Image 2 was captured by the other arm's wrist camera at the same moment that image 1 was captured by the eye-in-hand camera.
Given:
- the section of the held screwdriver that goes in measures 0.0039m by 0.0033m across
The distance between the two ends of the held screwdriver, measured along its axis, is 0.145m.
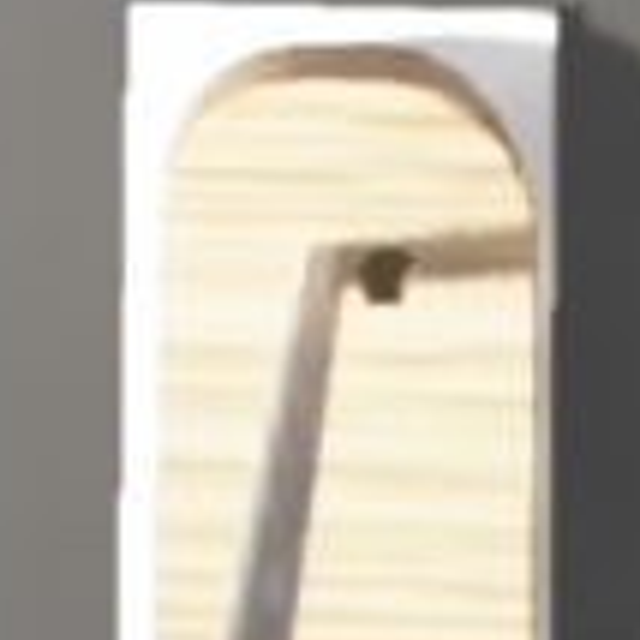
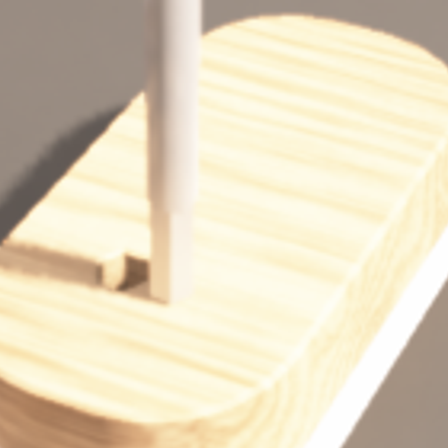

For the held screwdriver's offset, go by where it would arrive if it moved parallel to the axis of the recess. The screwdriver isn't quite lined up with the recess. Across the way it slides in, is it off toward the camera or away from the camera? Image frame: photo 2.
toward
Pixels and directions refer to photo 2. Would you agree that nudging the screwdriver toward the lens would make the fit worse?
Yes
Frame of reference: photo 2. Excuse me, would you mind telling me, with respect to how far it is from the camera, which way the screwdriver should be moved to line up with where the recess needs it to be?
Farther from the camera
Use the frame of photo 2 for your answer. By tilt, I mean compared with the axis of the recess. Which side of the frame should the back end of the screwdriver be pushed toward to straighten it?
Left
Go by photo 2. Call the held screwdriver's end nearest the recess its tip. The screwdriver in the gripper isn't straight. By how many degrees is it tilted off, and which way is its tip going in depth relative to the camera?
3°, tip away from the camera
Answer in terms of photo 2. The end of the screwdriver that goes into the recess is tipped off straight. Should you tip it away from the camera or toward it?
toward
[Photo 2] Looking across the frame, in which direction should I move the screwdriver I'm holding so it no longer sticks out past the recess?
To the left.
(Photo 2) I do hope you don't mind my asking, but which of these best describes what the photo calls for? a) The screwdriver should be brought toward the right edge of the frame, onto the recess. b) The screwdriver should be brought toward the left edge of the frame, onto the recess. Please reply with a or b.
b
